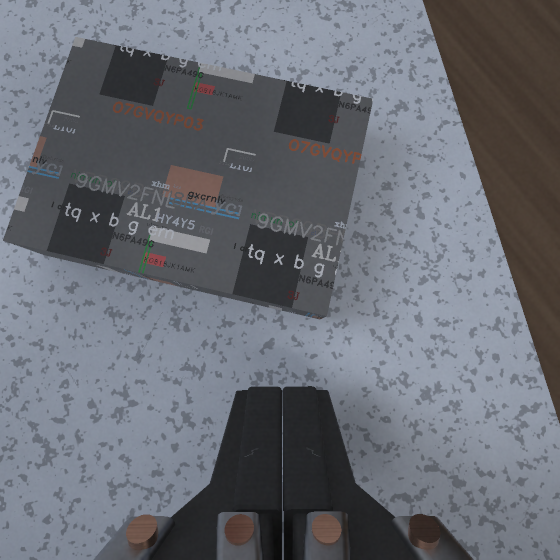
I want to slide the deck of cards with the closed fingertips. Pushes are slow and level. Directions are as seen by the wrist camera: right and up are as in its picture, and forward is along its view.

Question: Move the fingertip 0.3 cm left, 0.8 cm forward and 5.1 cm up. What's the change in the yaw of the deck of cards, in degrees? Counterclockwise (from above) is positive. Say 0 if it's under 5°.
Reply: 22
